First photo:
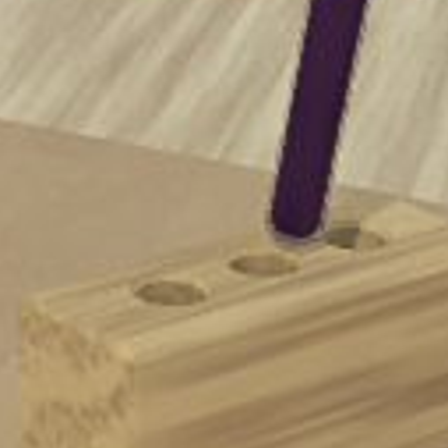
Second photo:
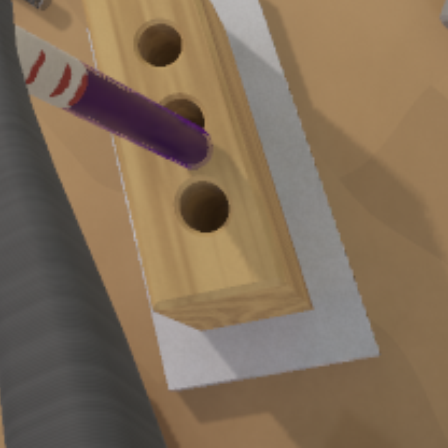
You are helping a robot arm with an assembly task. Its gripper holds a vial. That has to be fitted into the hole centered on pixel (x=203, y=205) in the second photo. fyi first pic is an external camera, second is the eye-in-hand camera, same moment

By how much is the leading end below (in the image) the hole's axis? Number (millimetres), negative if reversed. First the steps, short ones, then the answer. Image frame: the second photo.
Leading end at (194, 148), hole at (203, 205)
Gap along the axis ≈ 2.6 mm
Pushed straight in, it lands at (197, 151)
Its miss has a component of 54.9 px up in the image
Scale that way ≈ 5.31 px/mm
Offset = 54.9 / 5.31 = 10.3 mm
Final answer: -10.3
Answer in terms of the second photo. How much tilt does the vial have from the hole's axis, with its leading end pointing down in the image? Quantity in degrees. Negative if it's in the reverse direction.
1
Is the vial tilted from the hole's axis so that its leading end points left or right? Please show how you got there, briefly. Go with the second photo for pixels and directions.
Leading end at (194, 148)
50 mm back along its center line: (61, 80)
If it were straight, that would be at (132, 76)
The difference has a component of 73.1 px left
At about 6.08 px/mm, that's 73.1 / 6.08 = 12.0 mm
Its rear end leans asin(12.0 / 50) = 14° that way, so its leading end points right
Final answer: Right
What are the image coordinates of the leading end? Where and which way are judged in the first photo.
(292, 229)
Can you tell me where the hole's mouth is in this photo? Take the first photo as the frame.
(353, 234)
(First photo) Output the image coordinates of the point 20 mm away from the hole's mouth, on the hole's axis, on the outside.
(362, 100)
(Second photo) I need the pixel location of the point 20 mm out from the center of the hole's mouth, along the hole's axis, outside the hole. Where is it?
(181, 185)
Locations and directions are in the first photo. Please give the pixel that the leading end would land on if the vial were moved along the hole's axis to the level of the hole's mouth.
(291, 246)
